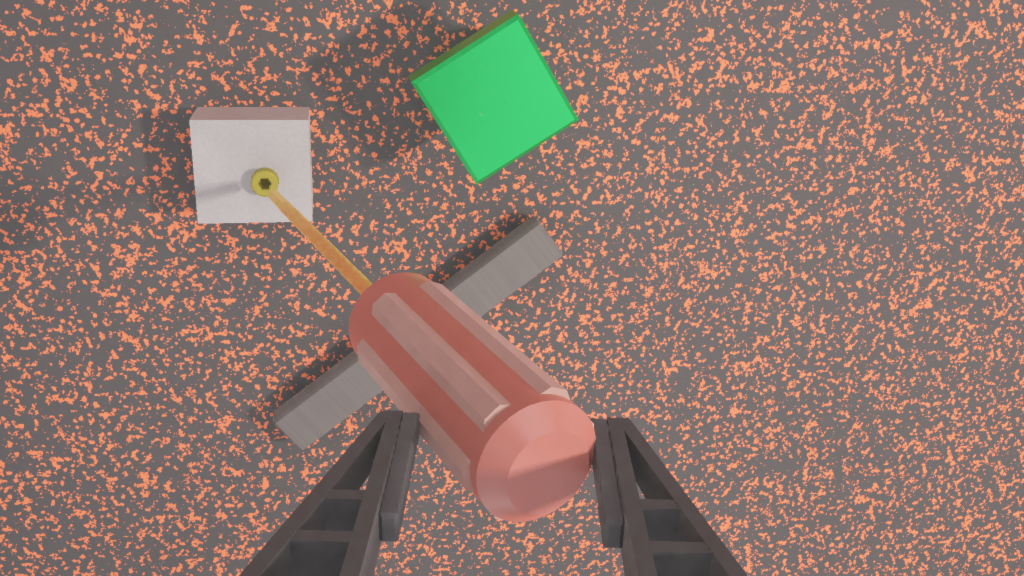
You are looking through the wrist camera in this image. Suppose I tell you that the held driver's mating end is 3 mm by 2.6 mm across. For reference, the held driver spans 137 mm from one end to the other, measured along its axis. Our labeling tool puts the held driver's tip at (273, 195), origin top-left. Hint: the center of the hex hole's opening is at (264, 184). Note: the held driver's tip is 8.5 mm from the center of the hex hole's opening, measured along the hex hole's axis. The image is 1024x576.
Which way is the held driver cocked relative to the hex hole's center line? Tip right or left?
left
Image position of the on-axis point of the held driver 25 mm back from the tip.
(303, 225)
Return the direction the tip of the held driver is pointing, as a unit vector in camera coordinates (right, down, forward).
[-0.47, -0.35, 0.81]
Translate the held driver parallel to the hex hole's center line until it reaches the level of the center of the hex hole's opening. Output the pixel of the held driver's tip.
(275, 186)
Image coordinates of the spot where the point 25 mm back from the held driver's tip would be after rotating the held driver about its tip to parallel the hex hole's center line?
(268, 225)
